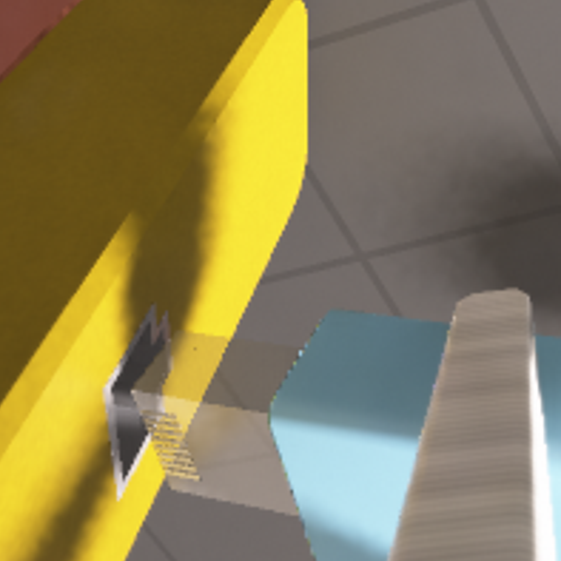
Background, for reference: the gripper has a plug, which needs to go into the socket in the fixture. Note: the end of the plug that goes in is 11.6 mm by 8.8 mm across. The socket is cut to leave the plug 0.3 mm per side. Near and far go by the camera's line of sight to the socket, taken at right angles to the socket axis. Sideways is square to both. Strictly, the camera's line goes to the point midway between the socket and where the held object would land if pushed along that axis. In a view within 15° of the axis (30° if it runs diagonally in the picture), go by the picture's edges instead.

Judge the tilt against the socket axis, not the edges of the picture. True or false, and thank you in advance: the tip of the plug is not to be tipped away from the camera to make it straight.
True

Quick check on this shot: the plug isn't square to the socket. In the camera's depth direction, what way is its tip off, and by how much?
Away from the camera, 18°

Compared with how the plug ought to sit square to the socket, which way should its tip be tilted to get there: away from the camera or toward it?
Toward it
